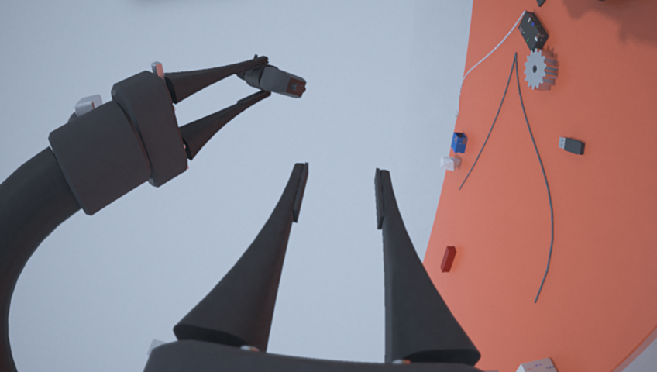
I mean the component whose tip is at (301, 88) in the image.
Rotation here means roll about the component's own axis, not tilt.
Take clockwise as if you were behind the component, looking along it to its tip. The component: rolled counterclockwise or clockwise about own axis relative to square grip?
Counterclockwise

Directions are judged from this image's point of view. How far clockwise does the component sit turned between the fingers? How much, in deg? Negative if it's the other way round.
+31

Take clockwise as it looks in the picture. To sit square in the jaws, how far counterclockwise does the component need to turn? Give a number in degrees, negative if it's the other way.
+31
